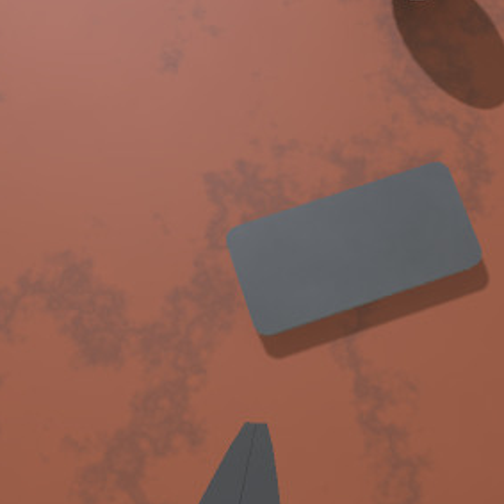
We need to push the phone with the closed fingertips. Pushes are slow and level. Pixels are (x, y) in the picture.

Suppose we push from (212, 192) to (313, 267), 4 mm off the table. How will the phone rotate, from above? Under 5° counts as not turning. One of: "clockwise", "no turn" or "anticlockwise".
anticlockwise

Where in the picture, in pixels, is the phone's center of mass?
(352, 248)

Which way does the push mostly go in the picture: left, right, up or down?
right
